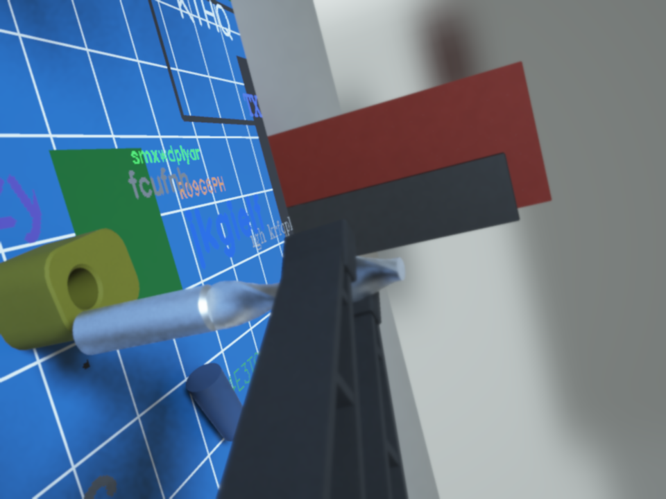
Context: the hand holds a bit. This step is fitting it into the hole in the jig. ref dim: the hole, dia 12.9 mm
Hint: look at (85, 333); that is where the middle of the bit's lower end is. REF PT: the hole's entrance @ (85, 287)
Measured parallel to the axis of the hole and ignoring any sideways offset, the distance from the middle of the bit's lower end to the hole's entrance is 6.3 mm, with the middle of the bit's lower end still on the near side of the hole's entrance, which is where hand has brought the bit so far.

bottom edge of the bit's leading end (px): (88, 350)
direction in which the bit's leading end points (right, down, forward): [-0.94, 0.21, 0.25]
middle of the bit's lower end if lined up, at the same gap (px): (103, 283)
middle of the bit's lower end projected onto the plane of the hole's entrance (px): (66, 337)
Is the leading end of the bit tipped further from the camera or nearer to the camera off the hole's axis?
nearer
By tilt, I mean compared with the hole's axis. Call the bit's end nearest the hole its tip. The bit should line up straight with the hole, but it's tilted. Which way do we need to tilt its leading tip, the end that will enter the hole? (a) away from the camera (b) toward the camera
a
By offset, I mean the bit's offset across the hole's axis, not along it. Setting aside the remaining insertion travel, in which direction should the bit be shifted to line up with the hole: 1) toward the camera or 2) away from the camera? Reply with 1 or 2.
2
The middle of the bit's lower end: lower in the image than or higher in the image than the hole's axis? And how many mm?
13 mm lower
